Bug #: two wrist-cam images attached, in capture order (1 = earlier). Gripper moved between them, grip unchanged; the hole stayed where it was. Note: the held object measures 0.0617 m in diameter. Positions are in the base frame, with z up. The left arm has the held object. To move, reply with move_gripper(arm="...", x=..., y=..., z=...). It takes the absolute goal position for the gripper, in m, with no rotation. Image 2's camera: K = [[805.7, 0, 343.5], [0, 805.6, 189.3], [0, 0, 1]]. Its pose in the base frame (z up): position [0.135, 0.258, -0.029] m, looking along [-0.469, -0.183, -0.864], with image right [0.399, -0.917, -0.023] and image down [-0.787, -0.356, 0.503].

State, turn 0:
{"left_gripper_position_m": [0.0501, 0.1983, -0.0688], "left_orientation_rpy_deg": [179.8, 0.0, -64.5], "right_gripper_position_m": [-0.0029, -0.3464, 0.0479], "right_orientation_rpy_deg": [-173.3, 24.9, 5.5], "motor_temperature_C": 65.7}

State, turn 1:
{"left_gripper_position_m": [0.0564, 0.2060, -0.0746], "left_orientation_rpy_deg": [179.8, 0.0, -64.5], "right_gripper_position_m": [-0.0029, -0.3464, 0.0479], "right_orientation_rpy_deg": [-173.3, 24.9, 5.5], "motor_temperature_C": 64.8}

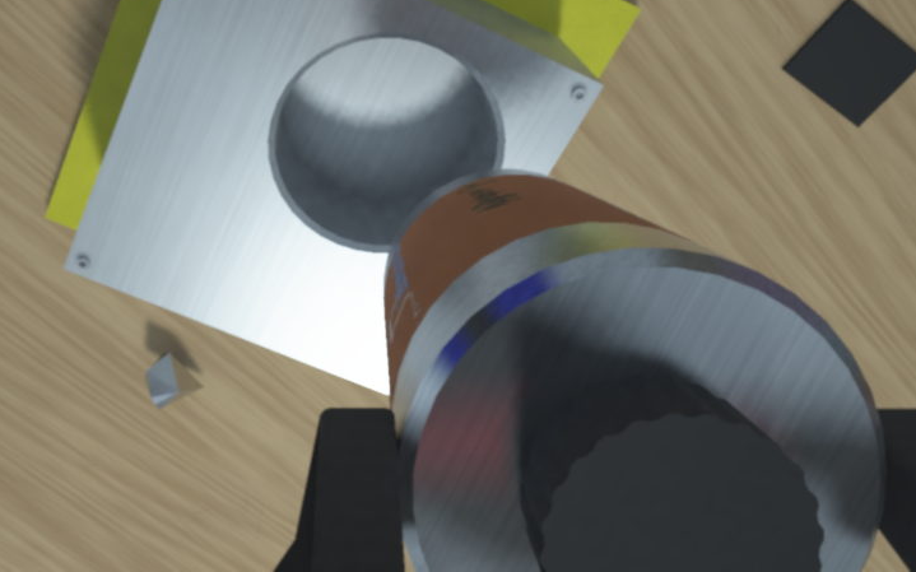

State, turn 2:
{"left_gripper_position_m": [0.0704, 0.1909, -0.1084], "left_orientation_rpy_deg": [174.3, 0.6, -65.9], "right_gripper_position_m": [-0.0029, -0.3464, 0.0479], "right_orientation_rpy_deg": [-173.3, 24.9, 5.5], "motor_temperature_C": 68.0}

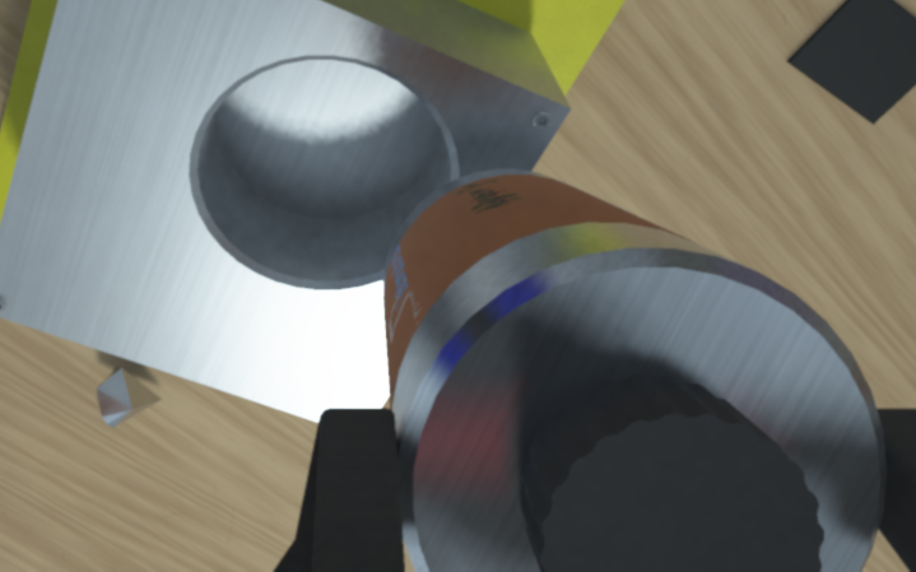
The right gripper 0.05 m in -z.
move_gripper(arm="right", x=-0.0029, y=-0.3464, z=-0.0021)

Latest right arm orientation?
[-173.3, 24.9, 5.5]
